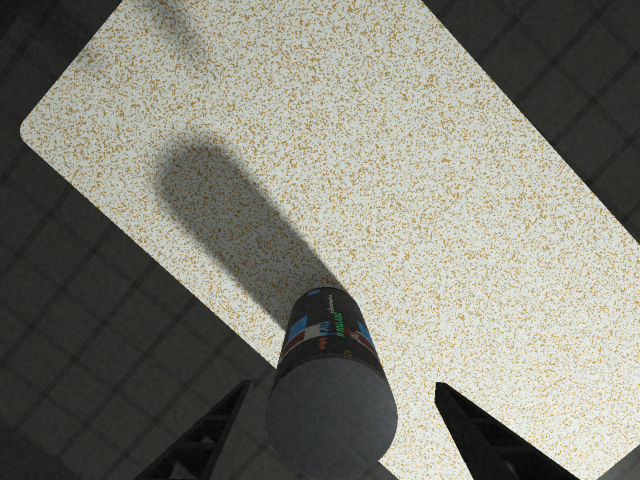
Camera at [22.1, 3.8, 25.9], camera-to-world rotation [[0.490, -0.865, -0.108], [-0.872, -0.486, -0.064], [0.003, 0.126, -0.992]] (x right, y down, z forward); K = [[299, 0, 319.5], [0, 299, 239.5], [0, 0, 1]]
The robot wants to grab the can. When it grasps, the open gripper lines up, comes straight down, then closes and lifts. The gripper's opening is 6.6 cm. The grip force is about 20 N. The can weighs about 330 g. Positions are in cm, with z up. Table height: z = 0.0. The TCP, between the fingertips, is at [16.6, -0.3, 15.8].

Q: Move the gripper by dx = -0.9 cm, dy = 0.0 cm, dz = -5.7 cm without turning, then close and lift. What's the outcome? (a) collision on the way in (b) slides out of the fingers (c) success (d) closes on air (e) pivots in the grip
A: b

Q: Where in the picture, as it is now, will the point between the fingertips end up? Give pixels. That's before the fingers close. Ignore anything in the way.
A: [326, 339]

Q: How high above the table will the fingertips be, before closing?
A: 10.1 cm

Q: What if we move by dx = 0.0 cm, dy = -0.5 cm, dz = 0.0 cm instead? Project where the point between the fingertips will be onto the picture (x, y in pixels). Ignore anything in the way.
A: [356, 397]

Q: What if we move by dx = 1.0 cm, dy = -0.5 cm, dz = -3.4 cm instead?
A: [358, 333]

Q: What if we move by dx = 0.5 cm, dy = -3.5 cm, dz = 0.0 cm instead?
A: [434, 422]
